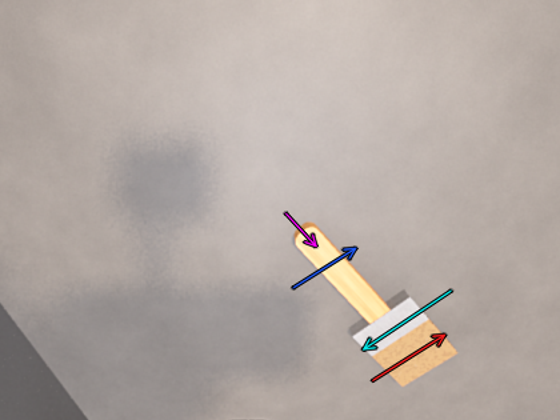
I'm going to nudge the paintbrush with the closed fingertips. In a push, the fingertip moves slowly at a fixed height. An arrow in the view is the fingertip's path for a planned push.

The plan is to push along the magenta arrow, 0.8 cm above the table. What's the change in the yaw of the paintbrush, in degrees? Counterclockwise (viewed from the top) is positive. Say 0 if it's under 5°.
0
